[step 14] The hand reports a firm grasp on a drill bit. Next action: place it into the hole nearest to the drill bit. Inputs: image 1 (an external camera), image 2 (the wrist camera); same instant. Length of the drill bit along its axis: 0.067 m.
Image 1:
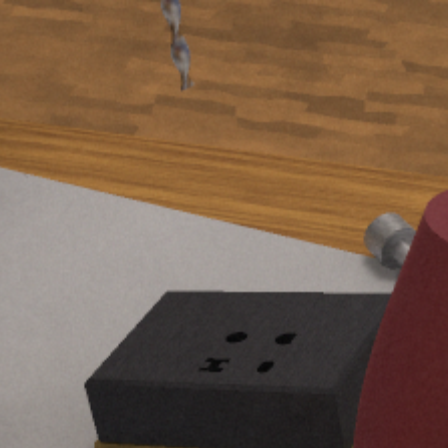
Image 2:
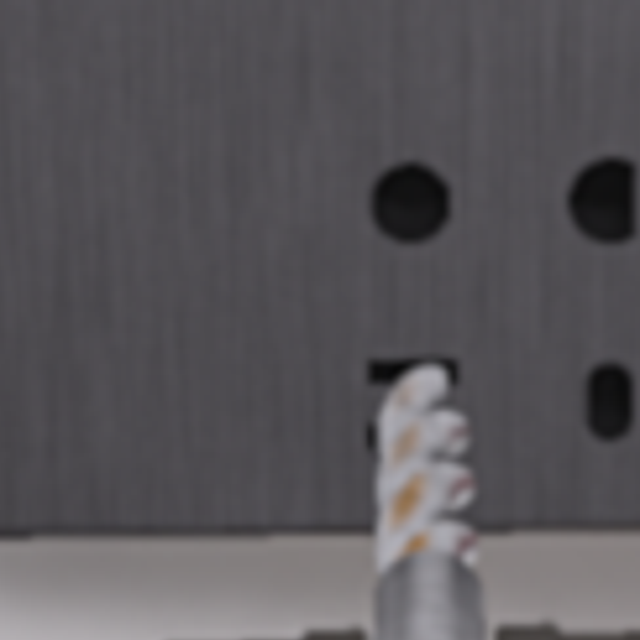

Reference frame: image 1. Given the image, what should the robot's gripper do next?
Move the drill bit 1 mm left. Then guide it straight in.
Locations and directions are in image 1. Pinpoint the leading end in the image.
(187, 87)
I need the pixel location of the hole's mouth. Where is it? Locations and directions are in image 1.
(236, 337)
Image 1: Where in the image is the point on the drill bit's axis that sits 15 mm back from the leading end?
(174, 24)
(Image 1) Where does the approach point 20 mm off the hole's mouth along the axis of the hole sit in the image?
(221, 265)
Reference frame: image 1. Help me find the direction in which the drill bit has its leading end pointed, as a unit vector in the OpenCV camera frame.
[0.23, 0.84, 0.49]
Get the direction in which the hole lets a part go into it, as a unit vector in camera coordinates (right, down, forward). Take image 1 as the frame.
[0.23, 0.84, 0.49]
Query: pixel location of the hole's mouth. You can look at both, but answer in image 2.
(410, 203)
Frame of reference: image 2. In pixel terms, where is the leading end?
(423, 407)
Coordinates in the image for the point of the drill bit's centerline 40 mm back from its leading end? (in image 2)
(430, 620)
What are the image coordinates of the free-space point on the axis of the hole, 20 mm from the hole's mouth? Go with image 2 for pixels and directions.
(411, 252)
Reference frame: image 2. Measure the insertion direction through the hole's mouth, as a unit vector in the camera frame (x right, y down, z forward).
[0.02, -0.34, 0.94]
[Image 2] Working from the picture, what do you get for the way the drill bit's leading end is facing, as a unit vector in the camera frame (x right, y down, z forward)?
[0.02, -0.33, 0.94]
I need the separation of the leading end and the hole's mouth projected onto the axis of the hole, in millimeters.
66 mm
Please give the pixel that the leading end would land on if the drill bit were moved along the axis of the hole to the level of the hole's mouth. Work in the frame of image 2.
(419, 203)
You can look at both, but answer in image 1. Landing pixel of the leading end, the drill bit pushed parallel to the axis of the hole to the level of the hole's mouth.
(238, 337)
